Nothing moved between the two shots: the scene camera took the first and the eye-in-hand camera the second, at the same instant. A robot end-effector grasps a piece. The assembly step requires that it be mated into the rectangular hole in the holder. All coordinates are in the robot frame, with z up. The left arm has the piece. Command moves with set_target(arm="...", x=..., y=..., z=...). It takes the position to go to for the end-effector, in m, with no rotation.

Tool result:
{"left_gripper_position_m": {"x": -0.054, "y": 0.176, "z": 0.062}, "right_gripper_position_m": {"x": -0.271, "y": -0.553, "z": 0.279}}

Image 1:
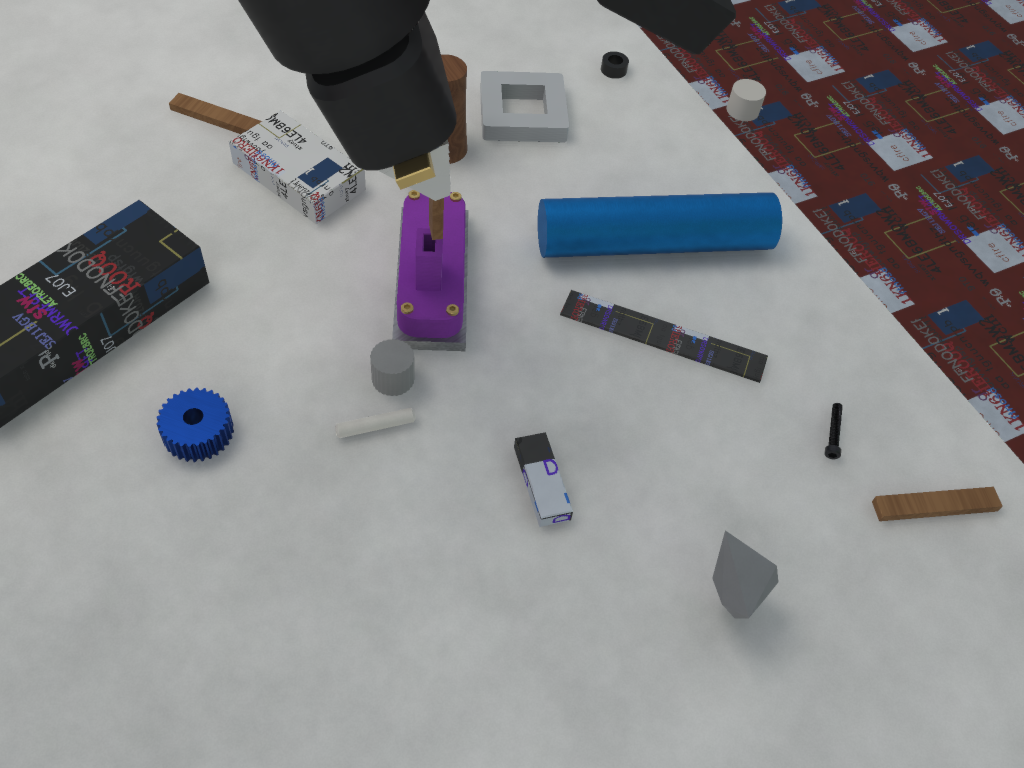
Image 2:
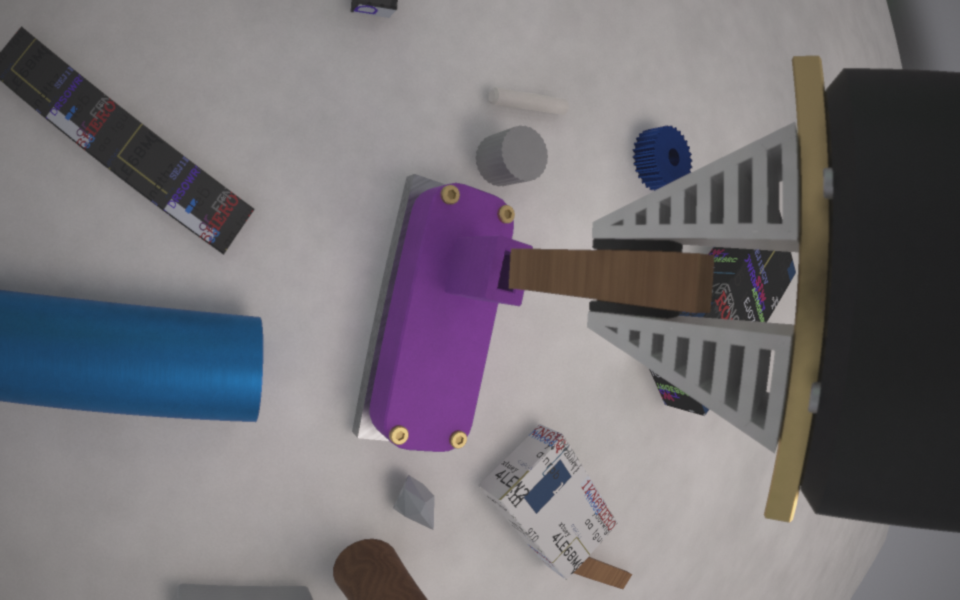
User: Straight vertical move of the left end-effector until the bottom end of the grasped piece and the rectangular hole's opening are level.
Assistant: set_target(arm="left", x=-0.054, y=0.176, z=0.054)
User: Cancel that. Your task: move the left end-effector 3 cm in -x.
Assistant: set_target(arm="left", x=-0.084, y=0.176, z=0.062)
